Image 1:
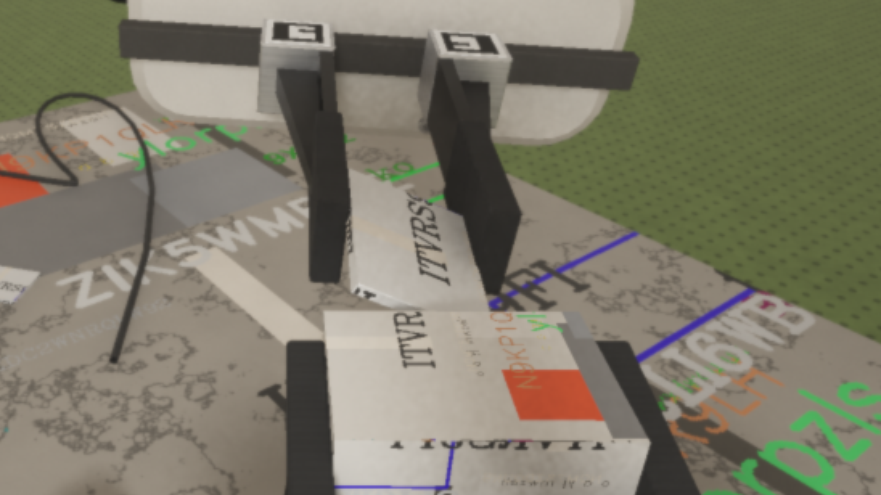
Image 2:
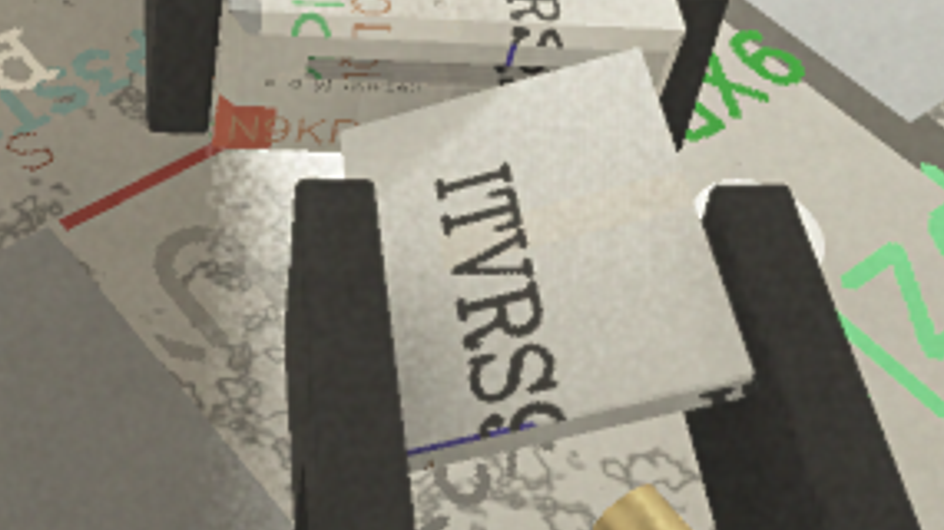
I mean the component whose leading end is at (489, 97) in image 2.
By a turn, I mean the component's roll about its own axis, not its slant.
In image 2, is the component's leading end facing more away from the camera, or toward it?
Away
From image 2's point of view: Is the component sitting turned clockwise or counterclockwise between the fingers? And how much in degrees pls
22 deg counterclockwise
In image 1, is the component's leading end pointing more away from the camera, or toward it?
Toward
